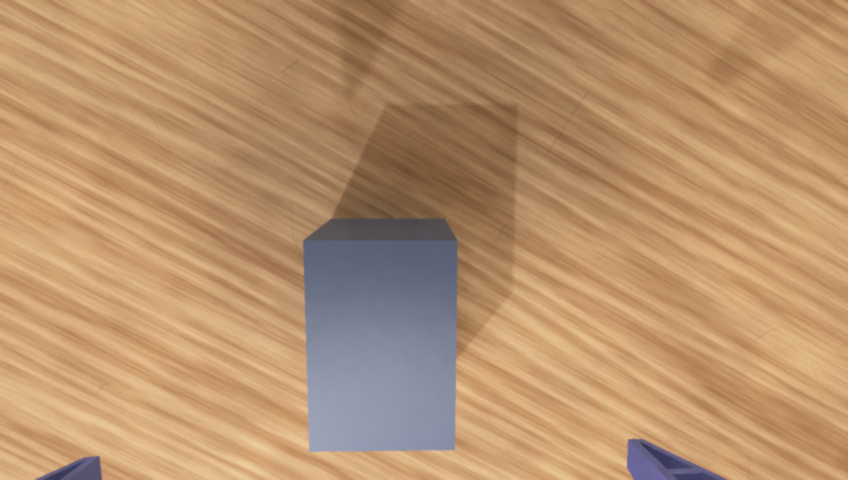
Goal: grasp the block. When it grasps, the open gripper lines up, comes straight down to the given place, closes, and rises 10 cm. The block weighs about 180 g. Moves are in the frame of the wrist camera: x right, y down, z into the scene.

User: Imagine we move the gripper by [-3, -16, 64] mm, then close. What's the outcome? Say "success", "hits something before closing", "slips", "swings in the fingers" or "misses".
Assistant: success
